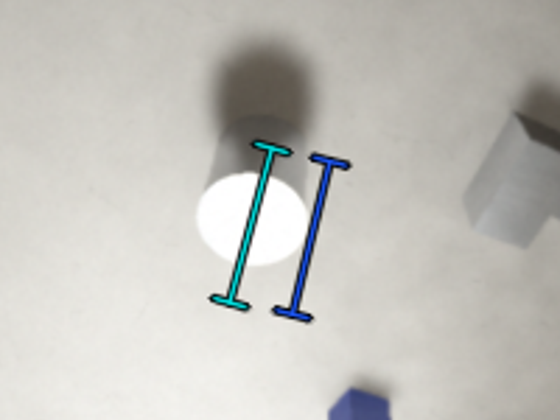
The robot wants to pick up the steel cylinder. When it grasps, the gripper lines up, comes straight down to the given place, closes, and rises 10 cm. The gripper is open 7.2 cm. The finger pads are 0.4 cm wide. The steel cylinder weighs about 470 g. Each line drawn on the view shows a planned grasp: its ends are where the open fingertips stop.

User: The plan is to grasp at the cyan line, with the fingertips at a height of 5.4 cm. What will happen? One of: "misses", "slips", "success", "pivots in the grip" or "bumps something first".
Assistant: misses
